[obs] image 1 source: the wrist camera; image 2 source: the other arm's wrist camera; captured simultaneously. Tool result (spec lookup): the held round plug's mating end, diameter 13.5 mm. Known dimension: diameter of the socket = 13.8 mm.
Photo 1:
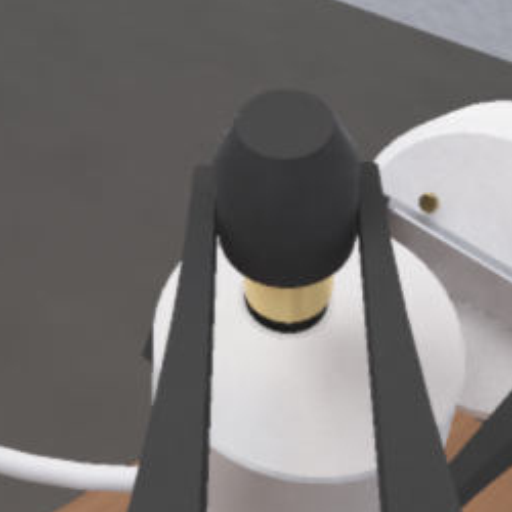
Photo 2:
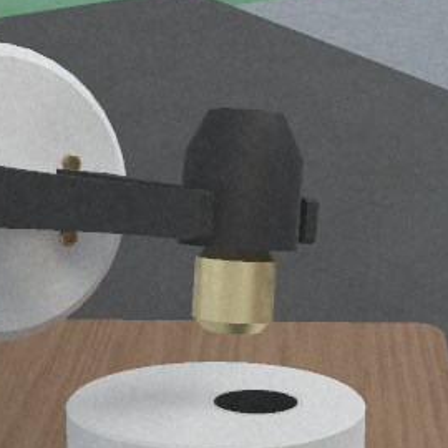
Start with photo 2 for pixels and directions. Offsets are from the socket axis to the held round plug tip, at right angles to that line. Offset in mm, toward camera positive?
-6 mm
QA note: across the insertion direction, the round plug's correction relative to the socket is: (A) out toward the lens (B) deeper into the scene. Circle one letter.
A
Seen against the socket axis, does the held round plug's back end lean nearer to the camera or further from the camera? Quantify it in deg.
4 degrees further
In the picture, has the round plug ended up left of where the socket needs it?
Yes
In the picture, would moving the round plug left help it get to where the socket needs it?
No
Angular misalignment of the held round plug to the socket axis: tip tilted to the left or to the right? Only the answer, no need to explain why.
Left
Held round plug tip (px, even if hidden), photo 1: [288, 291]
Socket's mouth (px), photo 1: [286, 297]
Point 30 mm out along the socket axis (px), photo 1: [302, 168]
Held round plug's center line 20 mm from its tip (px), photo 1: [286, 202]
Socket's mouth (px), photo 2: [255, 401]
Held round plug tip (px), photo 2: [231, 329]
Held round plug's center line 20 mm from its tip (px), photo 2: [239, 210]
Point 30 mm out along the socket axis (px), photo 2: [257, 217]
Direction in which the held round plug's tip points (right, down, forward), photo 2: [-0.07, 0.99, 0.13]
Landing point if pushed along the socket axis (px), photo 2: [231, 391]
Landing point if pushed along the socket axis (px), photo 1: [283, 335]
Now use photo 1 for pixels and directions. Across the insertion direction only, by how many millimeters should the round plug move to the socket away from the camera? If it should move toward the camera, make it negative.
+7 mm
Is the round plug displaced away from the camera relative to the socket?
No
